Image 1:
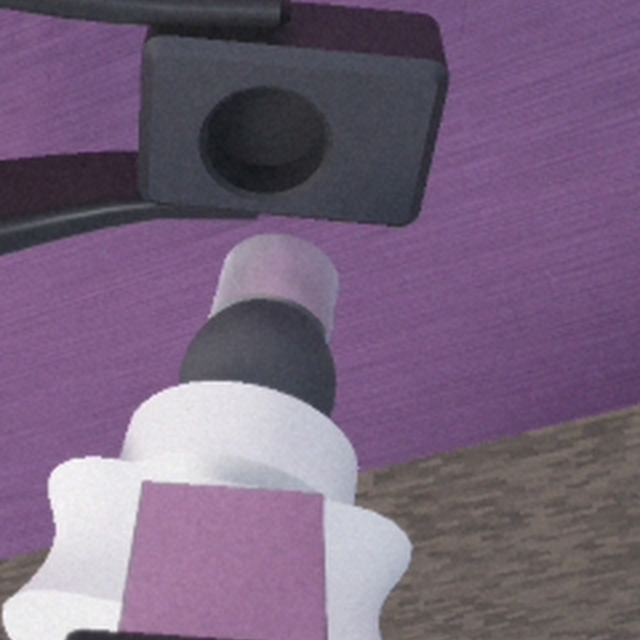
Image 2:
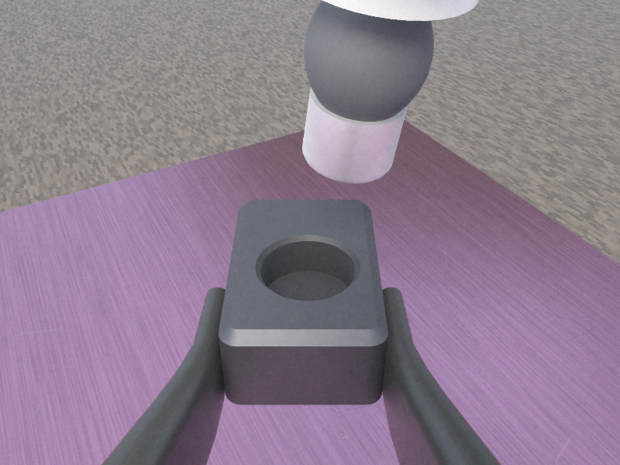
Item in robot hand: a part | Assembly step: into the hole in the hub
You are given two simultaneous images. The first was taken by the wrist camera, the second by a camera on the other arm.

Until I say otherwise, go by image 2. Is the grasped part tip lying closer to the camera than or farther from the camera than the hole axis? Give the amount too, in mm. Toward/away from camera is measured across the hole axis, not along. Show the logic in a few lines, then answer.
Image 2: tip at (347, 156), hole at (307, 265)
Image 1: tip at (281, 274), hole at (265, 145)
Let g be the gap along the axis, d the offset away from image 2's camera, and s the offset to the right in image 2
s ≈ 6.7 mm
In image 2 it looks 18.8 mm out along the axis: 0.78 g + 0.63 d - 0.02 s = 18.8
In image 1 it looks 3.0 mm across the axis (right is positive): 1.0 d - 0.08 s = 3.0
Solving: g = 21.4 mm, d = 3.5 mm
So: 3.5 mm farther

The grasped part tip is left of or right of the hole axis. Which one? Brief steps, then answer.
Tip at (347, 156), hole at (307, 265)
Gap along the axis ≈ 21.4 mm
Pushed straight in, it lands at (343, 254)
Its miss has a component of 35.1 px right
Scale that way ≈ 5.26 px/mm
Offset = 35.1 / 5.26 = 6.7 mm
So: right

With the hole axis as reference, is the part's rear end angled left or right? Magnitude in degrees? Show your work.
Tip at (347, 156)
20 mm back along its center line: (368, 49)
If it were straight, that would be at (351, 41)
The difference has a component of 16.6 px right
At about 6.56 px/mm, that's 16.6 / 6.56 = 2.5 mm
Its rear end leans asin(2.5 / 20) = 7° that way, so its tip points left
So: 7° right

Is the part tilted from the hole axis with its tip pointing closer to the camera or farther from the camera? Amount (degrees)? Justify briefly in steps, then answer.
Tip at (347, 156)
20 mm back along its center line: (368, 49)
If it were straight, that would be at (351, 41)
The difference has a component of 5.3 px closer to the camera
At about 2.26 px/mm, that's 5.3 / 2.26 = 2.3 mm
Its rear end leans asin(2.3 / 20) = 7° that way, so its tip points farther from the camera
So: 7° farther

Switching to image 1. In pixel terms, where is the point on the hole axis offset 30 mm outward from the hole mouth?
(258, 271)

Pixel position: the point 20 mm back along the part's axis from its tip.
(256, 386)

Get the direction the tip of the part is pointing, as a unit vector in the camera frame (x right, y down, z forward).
[0.19, -0.70, 0.68]

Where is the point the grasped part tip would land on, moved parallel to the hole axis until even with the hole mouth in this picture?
(283, 186)

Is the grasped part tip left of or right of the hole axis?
right

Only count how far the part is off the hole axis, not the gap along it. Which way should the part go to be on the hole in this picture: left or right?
left

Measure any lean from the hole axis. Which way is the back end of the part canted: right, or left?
It's canted left.

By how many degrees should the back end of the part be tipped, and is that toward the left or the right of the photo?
7°, toward the right.
